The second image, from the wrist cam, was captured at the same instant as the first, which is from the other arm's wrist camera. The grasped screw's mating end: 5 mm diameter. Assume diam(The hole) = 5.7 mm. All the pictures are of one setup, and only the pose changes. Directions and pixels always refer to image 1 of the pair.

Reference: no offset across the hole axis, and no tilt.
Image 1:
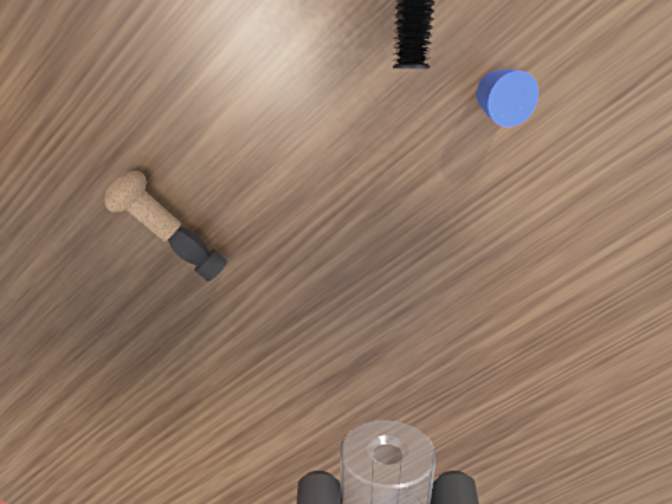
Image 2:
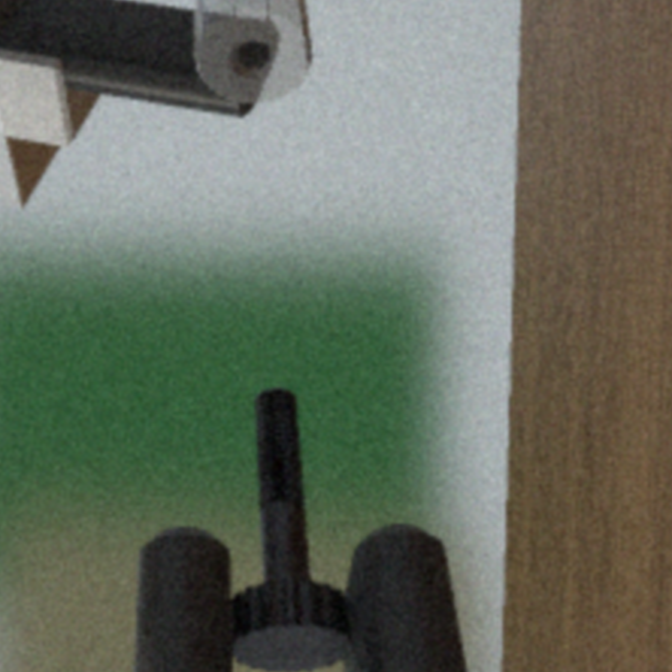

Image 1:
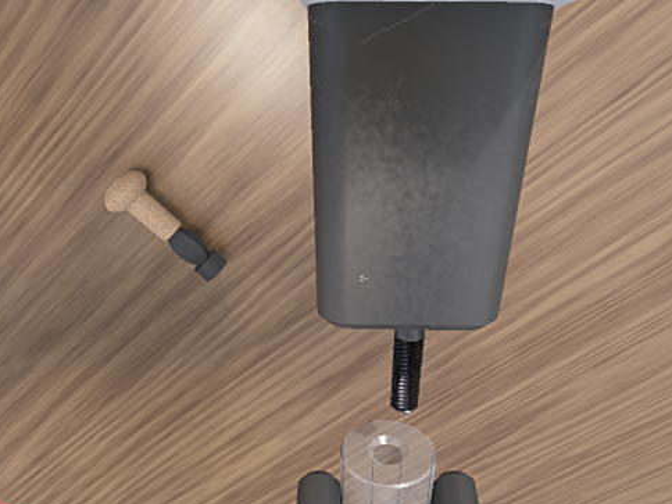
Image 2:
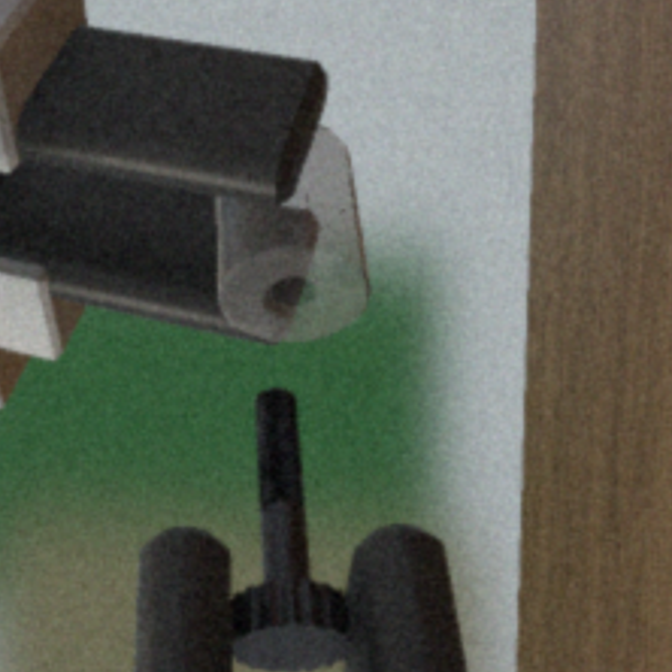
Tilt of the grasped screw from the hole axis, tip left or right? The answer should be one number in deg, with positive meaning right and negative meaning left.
0
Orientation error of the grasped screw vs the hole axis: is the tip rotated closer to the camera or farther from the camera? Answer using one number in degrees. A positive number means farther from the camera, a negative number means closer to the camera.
0
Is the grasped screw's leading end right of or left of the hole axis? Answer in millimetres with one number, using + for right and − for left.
2.4
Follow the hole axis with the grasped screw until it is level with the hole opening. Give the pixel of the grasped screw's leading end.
[399, 460]
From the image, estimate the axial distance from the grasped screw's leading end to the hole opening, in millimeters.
13.2

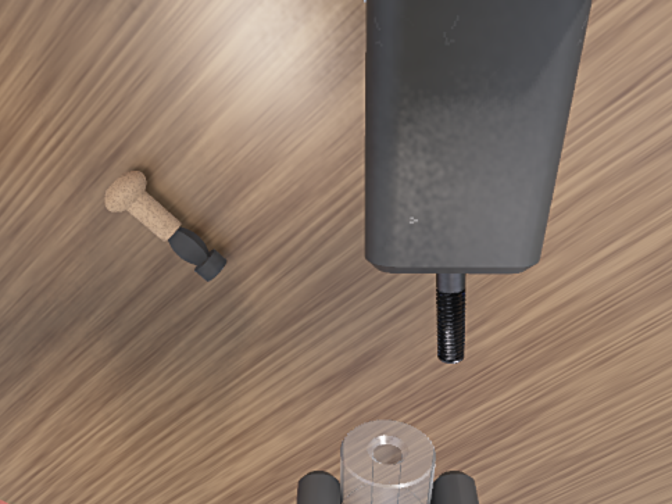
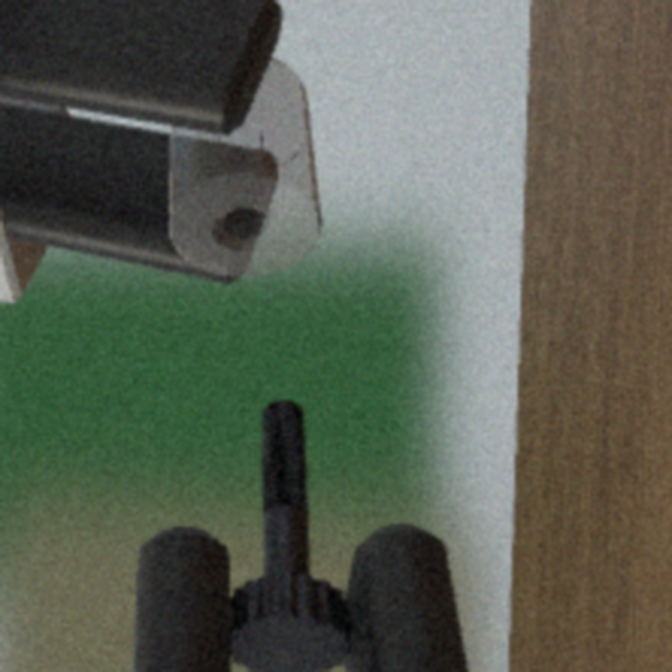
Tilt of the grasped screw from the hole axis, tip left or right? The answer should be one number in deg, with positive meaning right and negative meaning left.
6
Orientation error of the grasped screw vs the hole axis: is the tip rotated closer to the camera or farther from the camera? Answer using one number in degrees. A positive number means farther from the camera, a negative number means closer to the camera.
4
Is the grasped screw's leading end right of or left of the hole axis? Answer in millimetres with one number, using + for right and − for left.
10.0
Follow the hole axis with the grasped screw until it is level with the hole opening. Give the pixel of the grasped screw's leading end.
[440, 436]
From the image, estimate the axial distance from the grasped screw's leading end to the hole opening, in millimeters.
19.0

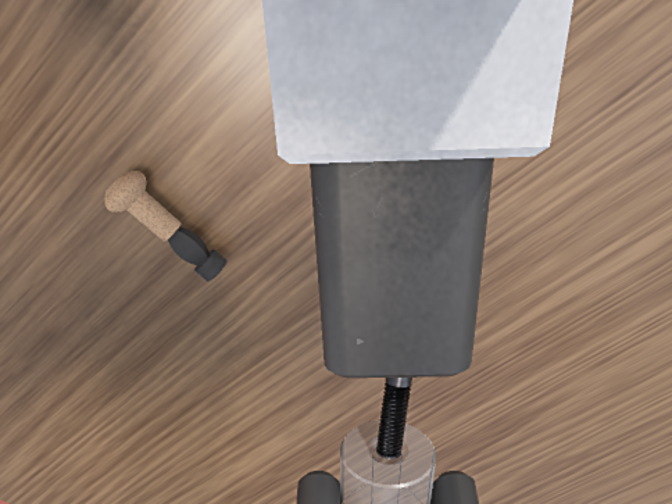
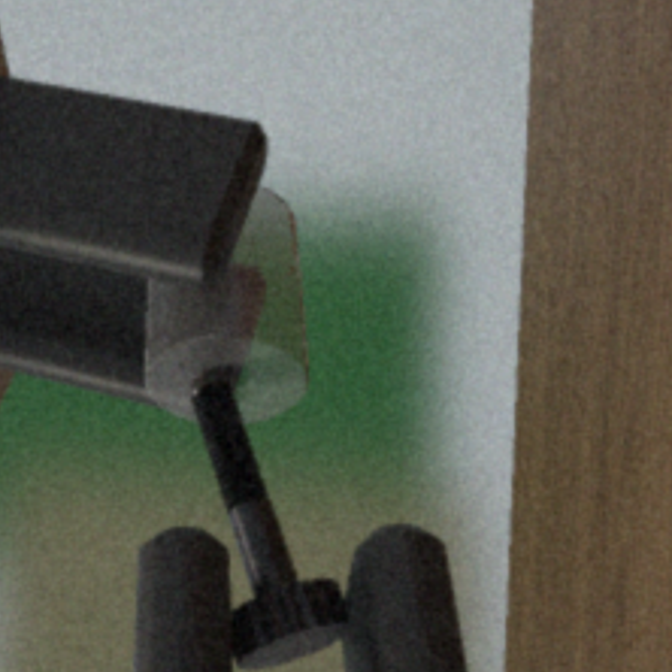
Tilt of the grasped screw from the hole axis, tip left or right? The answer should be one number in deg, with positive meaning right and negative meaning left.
-4
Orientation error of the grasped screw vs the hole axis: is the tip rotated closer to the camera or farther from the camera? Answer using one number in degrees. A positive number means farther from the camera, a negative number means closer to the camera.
-17
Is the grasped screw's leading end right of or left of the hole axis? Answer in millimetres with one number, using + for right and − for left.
0.1
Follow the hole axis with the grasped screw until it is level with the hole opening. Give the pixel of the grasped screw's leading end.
[388, 456]
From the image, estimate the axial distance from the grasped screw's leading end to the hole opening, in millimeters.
0.8

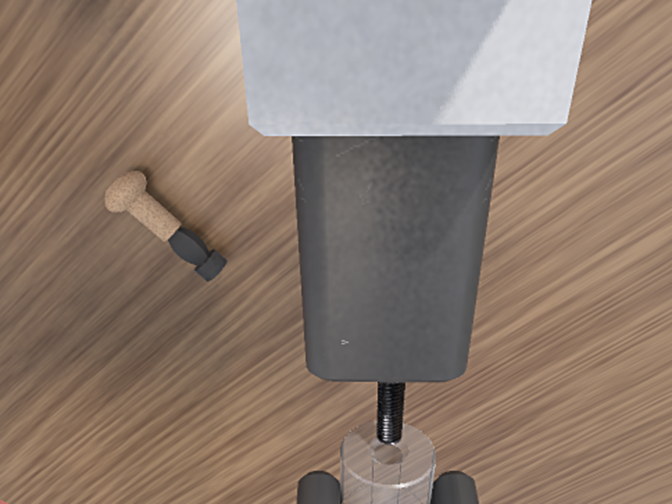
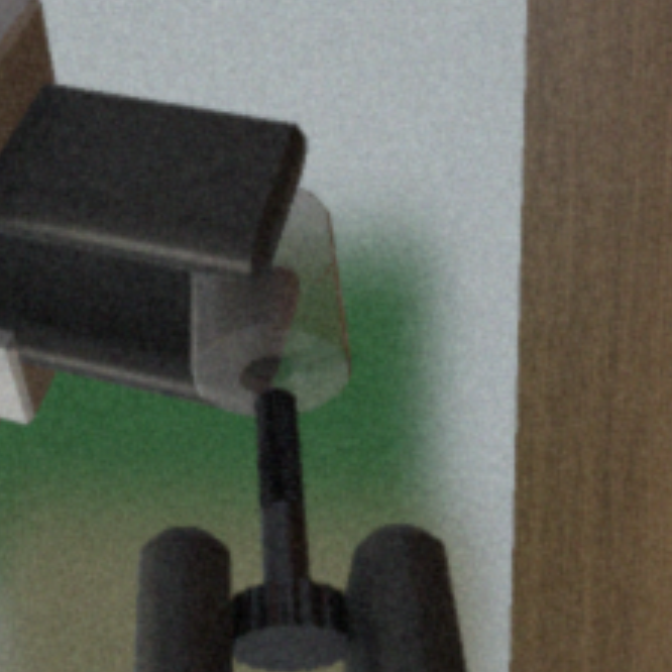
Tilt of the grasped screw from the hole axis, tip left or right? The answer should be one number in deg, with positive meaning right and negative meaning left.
1
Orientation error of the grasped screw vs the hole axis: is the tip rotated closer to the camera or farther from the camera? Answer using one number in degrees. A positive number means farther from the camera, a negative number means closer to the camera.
1
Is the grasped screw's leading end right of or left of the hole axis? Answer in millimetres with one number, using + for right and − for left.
0.1
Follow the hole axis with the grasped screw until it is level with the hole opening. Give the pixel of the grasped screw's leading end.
[388, 448]
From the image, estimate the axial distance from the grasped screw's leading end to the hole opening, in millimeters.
3.1
